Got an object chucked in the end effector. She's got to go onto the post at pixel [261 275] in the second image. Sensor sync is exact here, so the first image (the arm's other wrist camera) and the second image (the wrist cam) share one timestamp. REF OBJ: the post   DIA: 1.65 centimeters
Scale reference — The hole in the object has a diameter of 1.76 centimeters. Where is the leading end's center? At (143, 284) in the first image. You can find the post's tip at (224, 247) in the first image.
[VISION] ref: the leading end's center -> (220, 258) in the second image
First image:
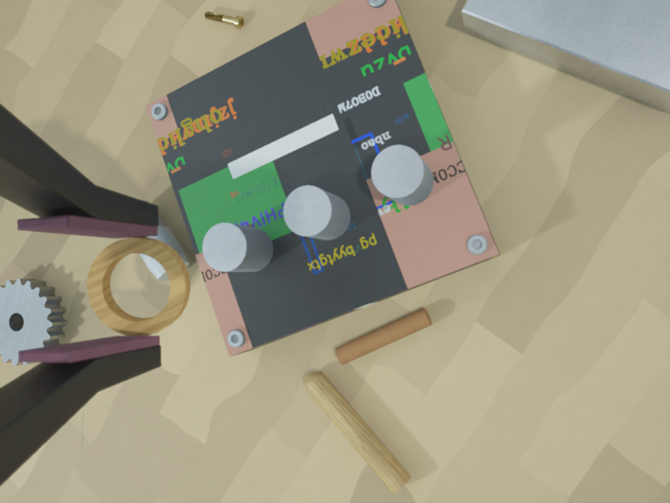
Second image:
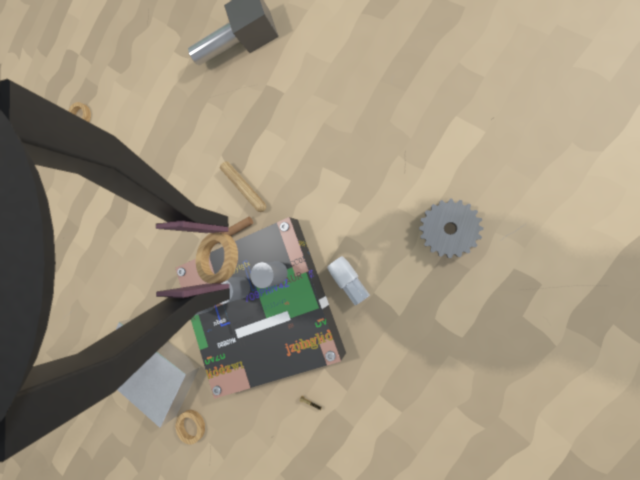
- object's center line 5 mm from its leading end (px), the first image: (136, 287)
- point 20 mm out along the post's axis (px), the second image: (246, 277)
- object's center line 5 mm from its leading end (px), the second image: (212, 257)
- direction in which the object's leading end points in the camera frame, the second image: [0.52, 0.14, 0.84]
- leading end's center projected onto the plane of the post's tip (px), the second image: (262, 256)
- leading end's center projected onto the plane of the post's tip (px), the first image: (223, 282)

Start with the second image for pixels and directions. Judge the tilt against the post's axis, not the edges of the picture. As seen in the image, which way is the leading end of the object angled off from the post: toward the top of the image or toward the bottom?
bottom

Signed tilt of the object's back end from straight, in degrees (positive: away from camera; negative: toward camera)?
+14°

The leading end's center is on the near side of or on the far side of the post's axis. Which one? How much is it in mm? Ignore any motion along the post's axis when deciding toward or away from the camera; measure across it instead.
1.3 mm to the near side

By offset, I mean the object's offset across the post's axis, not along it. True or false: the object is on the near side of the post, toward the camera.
True

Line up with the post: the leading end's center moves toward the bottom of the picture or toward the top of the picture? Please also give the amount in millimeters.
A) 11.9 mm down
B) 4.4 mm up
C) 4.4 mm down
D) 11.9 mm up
A

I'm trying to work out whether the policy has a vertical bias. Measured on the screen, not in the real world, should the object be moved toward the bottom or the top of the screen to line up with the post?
Bottom

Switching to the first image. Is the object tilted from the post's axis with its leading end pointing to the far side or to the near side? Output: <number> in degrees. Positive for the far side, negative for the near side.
15

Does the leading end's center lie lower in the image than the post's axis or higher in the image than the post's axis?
lower

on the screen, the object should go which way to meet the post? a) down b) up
b
